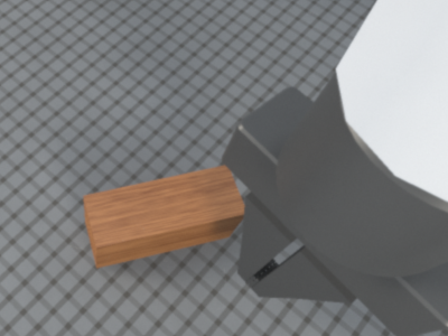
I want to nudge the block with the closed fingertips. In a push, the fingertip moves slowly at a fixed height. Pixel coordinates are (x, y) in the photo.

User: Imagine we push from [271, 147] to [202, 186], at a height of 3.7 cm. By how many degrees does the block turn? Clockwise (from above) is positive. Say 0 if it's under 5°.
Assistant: 0
